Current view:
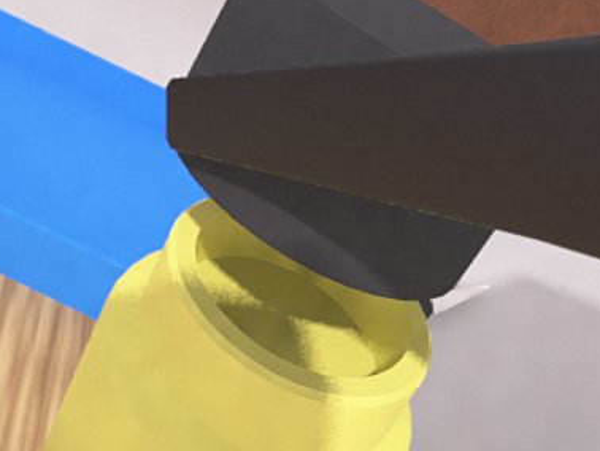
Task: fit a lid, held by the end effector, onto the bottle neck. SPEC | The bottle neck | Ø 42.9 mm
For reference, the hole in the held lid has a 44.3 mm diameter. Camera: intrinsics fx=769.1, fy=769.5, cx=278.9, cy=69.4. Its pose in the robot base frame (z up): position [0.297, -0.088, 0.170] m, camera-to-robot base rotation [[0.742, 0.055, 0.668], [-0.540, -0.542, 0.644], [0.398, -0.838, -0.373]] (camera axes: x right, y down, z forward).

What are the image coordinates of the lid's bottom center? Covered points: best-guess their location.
[315, 183]

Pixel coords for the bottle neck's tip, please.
[305, 281]

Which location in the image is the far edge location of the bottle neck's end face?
[335, 219]

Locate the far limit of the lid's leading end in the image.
[343, 138]

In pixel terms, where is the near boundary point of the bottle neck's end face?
[262, 366]

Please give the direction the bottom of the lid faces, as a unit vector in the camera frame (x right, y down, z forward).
[-0.47, 0.83, 0.29]

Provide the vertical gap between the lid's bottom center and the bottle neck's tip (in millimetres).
14.1

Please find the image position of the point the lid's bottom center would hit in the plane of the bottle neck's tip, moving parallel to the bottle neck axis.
[277, 255]

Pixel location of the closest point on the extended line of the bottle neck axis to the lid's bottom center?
[345, 208]

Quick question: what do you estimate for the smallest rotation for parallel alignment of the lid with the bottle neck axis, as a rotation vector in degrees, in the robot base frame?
[1, -6, 0]

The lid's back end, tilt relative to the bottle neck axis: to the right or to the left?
right

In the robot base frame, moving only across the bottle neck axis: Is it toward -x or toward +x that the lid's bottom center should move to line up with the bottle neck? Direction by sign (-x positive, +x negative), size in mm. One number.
-1.3

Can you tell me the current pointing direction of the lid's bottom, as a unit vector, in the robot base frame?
[-0.11, -0.01, -0.99]

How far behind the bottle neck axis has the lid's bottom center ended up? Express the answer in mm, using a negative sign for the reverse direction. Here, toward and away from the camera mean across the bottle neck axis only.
2.3

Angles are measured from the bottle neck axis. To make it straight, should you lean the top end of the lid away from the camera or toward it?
toward

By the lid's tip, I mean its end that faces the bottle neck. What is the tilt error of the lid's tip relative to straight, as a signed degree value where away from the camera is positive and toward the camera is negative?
-6°

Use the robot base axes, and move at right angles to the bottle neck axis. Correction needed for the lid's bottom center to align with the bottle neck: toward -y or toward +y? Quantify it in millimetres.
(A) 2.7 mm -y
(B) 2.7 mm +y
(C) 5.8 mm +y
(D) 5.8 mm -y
D

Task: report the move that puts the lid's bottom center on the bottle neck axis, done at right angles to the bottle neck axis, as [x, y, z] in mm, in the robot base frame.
[1.3, -5.8, 0.0]
